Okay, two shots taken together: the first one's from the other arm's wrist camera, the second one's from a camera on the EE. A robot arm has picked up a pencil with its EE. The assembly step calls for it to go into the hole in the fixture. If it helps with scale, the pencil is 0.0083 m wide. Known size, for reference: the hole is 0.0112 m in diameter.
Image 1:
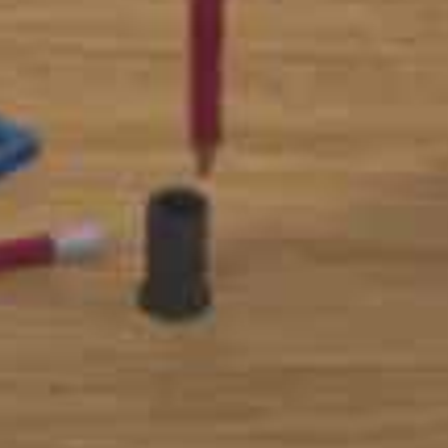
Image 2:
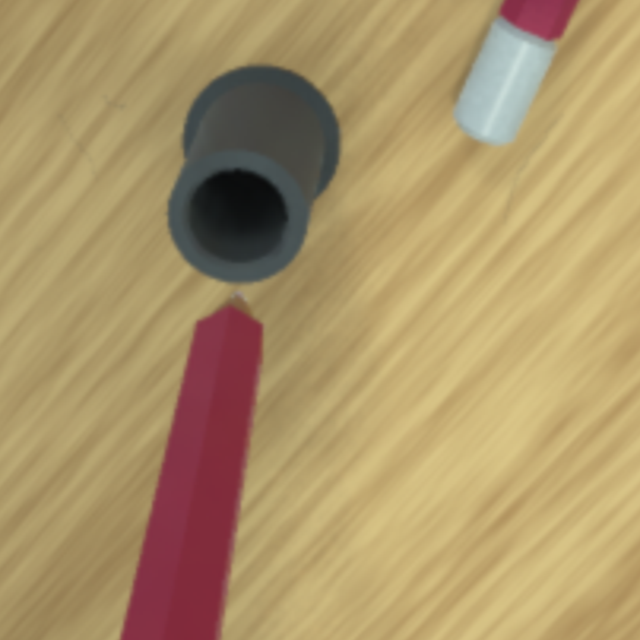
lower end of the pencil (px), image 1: (204, 187)
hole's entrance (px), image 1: (178, 204)
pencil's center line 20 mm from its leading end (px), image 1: (205, 116)
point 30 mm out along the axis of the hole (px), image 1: (181, 96)
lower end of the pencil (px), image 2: (238, 294)
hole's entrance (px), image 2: (237, 218)
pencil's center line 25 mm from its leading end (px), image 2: (221, 381)
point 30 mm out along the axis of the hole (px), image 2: (205, 316)
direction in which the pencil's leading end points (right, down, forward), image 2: [0.01, -0.35, 0.94]
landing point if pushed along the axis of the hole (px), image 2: (239, 290)
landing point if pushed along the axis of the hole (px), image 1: (204, 192)

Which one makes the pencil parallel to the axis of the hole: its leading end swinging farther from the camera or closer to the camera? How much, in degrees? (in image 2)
1.0 degrees closer

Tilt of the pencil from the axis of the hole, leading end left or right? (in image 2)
left

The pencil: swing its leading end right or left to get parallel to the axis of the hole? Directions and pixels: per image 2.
right

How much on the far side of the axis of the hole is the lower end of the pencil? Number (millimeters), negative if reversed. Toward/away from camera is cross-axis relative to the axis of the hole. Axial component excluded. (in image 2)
+8.2

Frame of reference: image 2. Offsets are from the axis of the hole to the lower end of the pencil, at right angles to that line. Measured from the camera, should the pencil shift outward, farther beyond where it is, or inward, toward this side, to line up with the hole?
Inward
